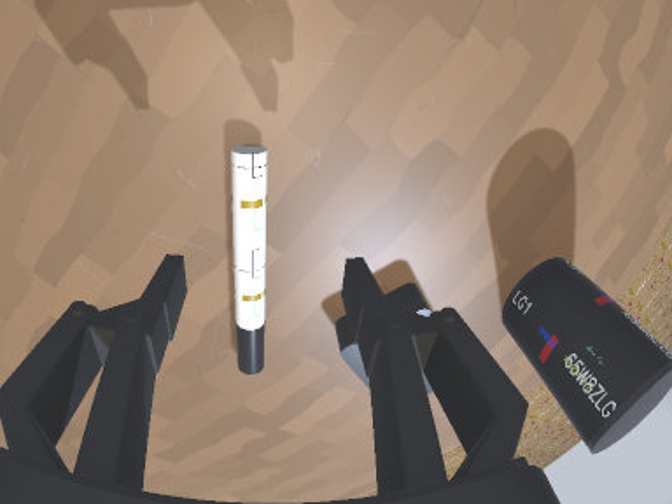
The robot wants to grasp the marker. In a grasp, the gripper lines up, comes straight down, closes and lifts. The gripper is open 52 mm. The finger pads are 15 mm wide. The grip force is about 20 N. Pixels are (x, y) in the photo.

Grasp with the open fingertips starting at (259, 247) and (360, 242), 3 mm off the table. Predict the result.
A finger hits the marker on the way in.
